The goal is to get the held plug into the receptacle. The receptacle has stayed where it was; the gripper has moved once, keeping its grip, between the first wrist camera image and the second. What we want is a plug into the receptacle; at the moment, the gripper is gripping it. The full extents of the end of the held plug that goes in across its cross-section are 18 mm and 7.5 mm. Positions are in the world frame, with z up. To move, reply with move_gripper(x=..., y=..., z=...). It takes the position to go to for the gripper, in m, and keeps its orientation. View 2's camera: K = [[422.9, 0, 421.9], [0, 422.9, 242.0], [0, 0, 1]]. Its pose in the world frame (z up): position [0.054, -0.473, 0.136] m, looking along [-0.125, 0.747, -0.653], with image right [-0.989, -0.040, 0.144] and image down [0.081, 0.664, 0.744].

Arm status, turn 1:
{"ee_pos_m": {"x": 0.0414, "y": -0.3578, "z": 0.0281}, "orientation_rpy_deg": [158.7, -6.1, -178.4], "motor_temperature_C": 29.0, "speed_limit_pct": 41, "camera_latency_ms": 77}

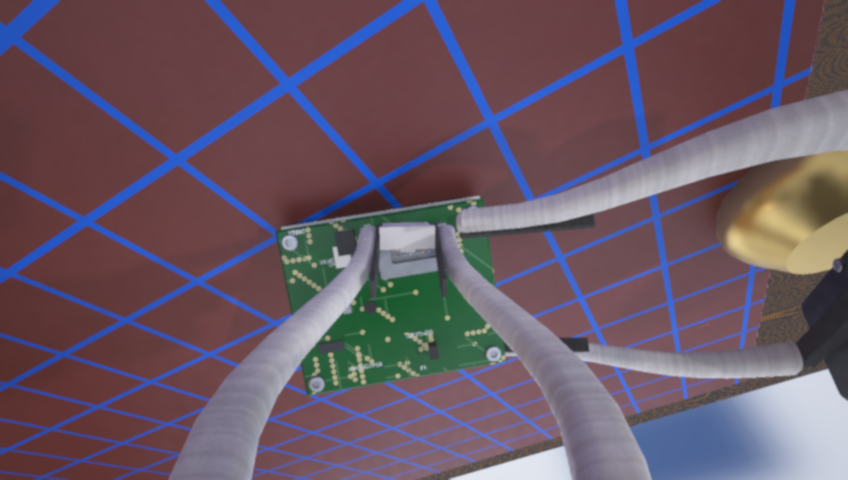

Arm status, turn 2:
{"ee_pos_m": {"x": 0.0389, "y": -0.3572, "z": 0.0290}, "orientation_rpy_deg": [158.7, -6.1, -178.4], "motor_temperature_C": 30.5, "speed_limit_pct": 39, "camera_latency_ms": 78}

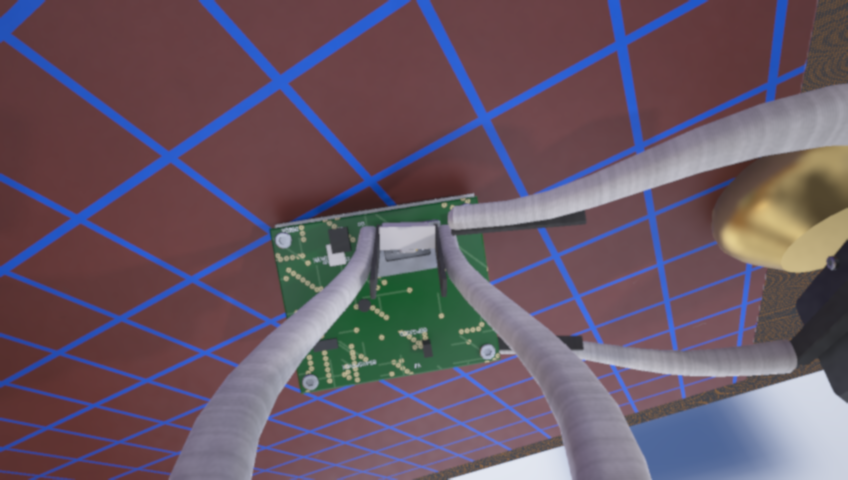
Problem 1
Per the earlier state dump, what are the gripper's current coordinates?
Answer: {"x": 0.0389, "y": -0.3572, "z": 0.0290}
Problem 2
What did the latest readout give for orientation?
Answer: [158.7, -6.1, -178.4]
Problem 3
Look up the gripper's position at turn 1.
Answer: {"x": 0.0414, "y": -0.3578, "z": 0.0281}
